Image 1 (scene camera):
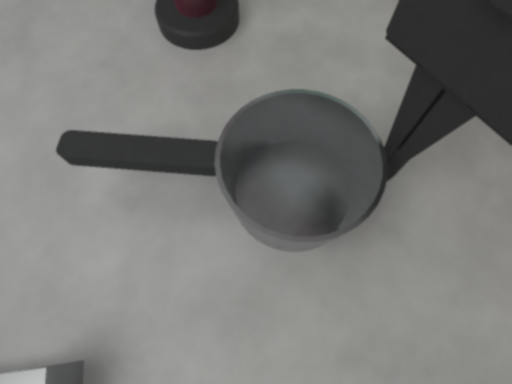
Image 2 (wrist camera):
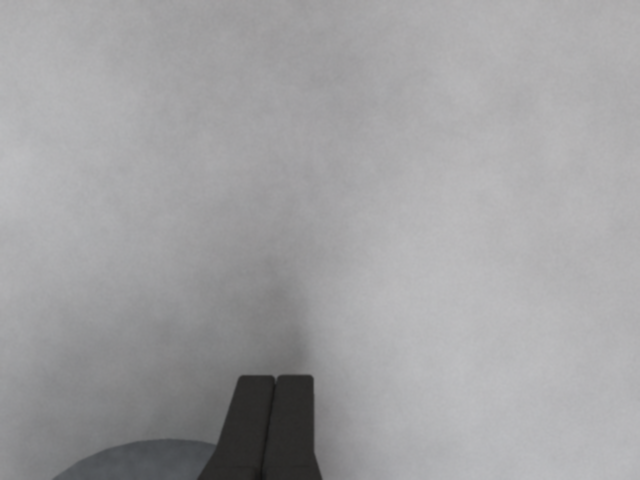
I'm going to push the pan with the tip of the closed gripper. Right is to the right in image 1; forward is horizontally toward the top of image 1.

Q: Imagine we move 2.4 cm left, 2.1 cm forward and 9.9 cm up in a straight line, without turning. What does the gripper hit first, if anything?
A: Nothing
